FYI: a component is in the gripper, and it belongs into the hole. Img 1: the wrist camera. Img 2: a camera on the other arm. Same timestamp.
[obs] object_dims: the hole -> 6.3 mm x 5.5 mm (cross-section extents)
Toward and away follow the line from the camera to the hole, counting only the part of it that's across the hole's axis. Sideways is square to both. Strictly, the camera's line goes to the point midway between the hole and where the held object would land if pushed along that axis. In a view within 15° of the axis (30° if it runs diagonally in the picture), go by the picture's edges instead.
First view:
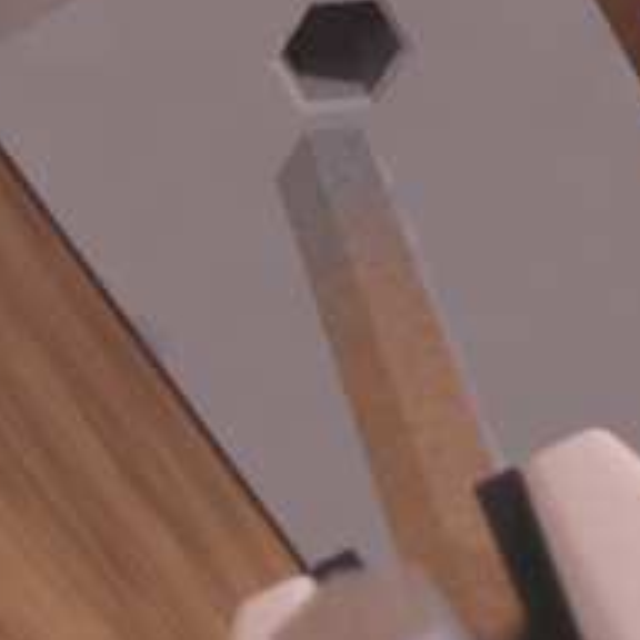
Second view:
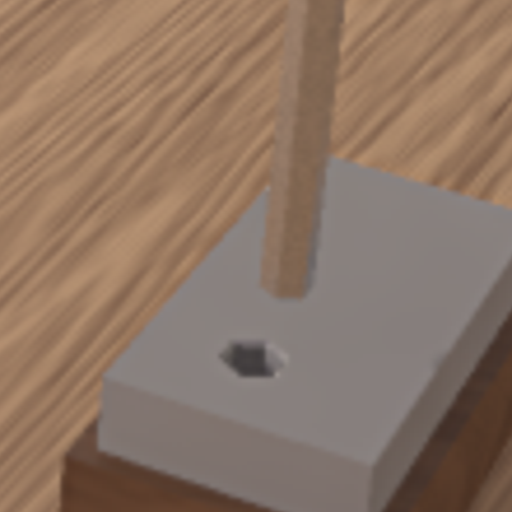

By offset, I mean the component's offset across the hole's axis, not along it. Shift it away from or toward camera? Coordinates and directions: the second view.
Away

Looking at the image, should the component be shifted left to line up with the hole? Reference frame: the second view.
Yes

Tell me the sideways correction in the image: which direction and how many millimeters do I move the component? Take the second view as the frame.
Left, 2.4 mm
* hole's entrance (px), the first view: (341,55)
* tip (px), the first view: (329,168)
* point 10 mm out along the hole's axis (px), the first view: (378,148)
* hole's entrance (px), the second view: (254,357)
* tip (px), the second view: (286,288)
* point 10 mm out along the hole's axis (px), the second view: (262,273)
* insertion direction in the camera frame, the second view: [-0.08, 0.91, 0.42]
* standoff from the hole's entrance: 9.0 mm
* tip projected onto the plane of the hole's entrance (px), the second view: (277,363)
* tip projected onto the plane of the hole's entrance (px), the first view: (299,84)
